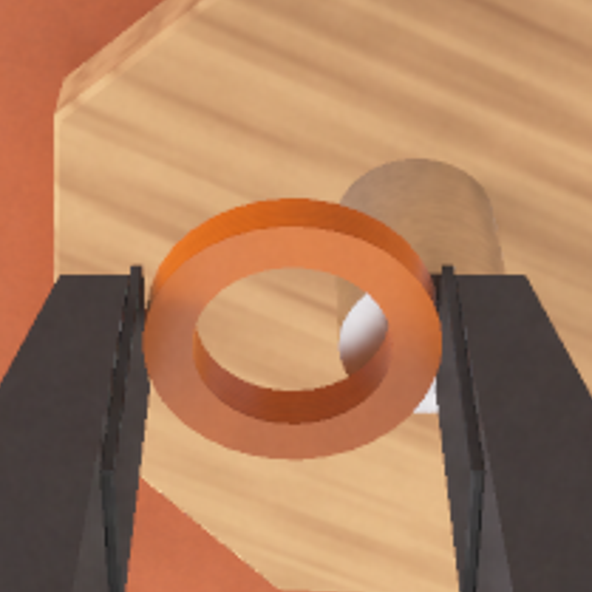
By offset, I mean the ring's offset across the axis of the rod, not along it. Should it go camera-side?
No.
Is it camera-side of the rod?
Yes.
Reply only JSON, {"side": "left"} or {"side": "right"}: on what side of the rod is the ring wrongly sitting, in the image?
{"side": "left"}
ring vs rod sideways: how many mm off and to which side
13.2 mm, left
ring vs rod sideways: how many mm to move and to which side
13.2 mm, right
